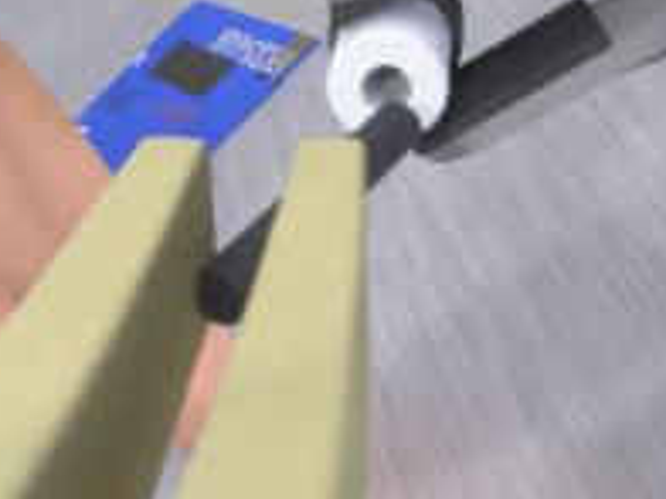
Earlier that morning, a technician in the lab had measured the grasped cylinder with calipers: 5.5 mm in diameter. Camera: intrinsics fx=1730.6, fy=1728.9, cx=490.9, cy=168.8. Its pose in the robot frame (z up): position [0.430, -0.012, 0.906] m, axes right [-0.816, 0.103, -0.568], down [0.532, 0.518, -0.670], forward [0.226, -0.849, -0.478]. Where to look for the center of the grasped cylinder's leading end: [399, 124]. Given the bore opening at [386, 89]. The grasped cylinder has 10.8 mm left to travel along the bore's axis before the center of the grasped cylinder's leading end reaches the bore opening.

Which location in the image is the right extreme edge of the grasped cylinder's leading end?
[419, 130]
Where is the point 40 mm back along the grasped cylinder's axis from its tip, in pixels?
[233, 283]
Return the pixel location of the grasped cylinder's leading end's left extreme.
[379, 118]
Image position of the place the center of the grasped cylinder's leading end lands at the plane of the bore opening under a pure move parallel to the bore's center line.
[404, 89]
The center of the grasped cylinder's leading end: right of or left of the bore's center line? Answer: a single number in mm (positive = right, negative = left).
+2.0
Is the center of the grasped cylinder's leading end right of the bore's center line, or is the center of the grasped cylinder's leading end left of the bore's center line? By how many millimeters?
right, 2.0 mm
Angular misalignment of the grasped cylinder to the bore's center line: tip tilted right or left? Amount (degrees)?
right, 17°
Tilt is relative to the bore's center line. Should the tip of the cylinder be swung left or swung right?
It should be swung left.
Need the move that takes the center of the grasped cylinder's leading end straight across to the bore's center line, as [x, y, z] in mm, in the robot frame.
[1.6, -0.2, 1.2]
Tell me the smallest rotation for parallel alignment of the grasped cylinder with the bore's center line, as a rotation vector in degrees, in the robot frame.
[-10, -3, 14]
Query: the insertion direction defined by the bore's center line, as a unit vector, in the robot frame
[0.00, -0.98, -0.19]
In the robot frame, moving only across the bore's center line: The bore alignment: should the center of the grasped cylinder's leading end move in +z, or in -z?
+z
